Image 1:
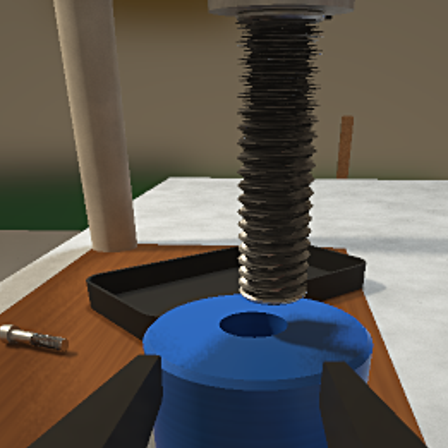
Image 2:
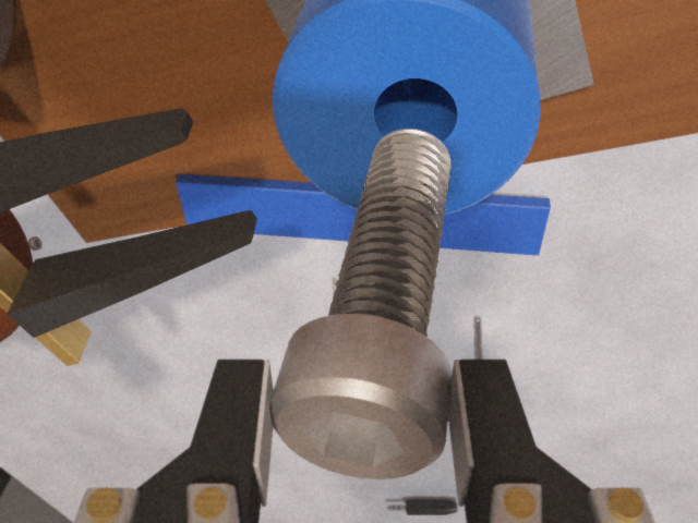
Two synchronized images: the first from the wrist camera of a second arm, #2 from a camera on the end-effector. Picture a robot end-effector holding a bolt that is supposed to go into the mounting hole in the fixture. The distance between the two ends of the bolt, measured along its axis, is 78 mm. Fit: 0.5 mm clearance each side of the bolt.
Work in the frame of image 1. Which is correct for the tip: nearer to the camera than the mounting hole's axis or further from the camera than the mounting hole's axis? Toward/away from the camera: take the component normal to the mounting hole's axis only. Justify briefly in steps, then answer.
Image 1: tip at [272, 292], mounting hole at [253, 323]
Image 2: tip at [412, 159], mounting hole at [415, 115]
Let g be the gap along the axis, d the offset away from image 1's camera, and s the offset to the right in image 1
s ≈ 5.6 mm
In image 1 it looks 9.0 mm out along the axis: 0.93 g + 0.37 d - 0.01 s = 9.0
In image 2 it looks 0.5 mm across the axis (right is positive): 0.92 d + 0.39 s = 0.5
Solving: g = 10.5 mm, d = -1.8 mm
Answer: nearer

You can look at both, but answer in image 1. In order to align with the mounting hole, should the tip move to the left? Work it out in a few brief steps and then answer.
Tip at [272, 292], mounting hole at [253, 323]
Gap along the axis ≈ 10.5 mm
Pushed straight in, it lands at [271, 326]
Its miss has a component of 18.4 px to the right
Scale that way ≈ 3.29 px/mm
Offset = 18.4 / 3.29 = 5.6 mm
Answer: yes

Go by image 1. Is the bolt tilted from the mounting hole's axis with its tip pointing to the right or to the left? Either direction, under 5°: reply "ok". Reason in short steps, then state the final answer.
Tip at [272, 292]
50 mm back along its center line: [278, 84]
If it were straight, that would be at [279, 84]
The difference has a component of 1.0 px to the left
At about 4.3 px/mm, that's 1.0 / 4.3 = 0.2 mm
Its tail end leans asin(0.2 / 50) = 0° that way
Answer: ok

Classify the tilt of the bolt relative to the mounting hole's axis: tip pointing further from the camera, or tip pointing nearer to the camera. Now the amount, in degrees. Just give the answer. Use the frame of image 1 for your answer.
further, 3°
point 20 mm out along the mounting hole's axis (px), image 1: [253, 257]
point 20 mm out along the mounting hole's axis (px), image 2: [409, 163]
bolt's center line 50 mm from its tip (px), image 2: [379, 314]
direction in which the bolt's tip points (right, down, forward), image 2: [0.19, -0.71, 0.68]
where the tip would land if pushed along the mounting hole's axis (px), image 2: [414, 135]
